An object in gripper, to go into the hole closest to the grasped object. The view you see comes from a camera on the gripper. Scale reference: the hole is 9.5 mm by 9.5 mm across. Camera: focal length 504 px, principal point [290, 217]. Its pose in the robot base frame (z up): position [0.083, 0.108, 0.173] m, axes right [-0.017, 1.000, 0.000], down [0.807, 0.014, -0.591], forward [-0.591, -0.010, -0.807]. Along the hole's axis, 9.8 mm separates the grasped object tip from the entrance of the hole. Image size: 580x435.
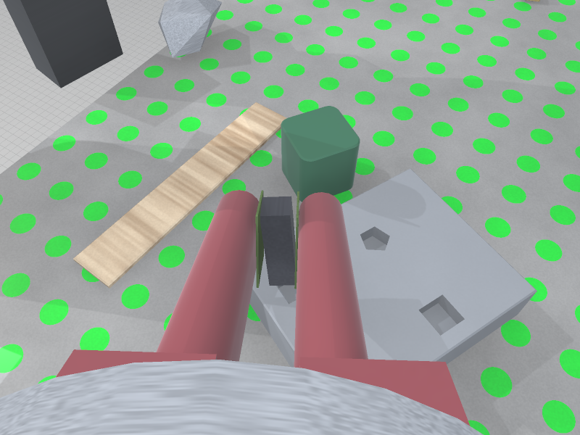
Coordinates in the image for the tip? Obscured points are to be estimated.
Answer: [283, 275]

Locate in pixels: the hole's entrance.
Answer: [293, 285]

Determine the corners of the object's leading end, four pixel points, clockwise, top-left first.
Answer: [271, 266], [297, 265], [296, 285], [269, 285]

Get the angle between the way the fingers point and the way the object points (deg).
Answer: 74

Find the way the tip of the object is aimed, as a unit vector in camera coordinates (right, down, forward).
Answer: [0.07, 0.76, 0.64]

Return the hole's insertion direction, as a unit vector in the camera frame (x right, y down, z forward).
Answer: [0.00, 0.59, 0.81]

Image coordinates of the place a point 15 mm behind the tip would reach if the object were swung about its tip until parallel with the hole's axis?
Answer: [283, 250]

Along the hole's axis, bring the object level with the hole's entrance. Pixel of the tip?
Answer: [284, 289]

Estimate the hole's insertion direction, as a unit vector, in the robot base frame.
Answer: [0.00, 0.00, -1.00]

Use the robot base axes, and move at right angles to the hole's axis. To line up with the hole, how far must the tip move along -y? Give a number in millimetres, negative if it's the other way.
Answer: -3

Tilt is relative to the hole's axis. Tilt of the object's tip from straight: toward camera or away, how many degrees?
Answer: Toward, 14°

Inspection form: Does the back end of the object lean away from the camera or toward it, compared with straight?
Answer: The back end leans 14° away from the camera.

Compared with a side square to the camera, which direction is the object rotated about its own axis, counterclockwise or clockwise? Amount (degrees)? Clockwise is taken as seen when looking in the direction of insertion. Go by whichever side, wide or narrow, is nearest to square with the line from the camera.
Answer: 8° clockwise

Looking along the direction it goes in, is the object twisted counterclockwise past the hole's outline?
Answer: No.

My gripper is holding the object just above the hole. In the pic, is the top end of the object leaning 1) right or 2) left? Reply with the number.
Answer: 2

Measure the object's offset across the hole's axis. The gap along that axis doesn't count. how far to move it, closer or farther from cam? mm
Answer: farther, 2 mm

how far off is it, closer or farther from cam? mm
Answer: closer, 2 mm

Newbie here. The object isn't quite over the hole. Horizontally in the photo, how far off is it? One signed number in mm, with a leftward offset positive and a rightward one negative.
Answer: +3 mm

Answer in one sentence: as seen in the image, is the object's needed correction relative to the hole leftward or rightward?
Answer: Its needed correction is rightward.
